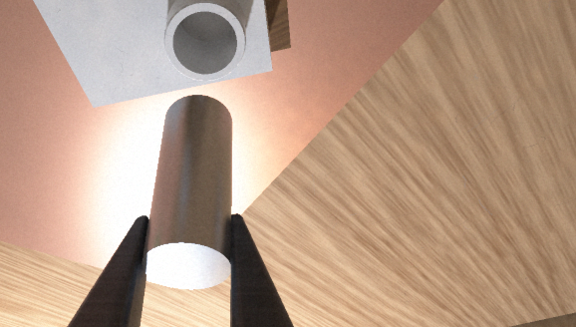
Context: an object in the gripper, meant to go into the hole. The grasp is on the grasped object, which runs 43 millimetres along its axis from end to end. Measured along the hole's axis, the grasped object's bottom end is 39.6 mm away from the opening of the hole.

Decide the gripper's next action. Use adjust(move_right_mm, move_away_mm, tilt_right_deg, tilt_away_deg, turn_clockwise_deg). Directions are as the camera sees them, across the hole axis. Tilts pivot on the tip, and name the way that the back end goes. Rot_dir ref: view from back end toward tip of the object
adjust(0.0, 1.4, 0, 0, 0)
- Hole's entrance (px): (204, 44)
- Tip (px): (198, 124)
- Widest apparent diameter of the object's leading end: 68 px
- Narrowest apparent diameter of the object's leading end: 55 px
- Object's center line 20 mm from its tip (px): (193, 182)
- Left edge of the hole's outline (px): (172, 41)
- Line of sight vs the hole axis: 29 deg
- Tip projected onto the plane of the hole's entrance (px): (205, 40)
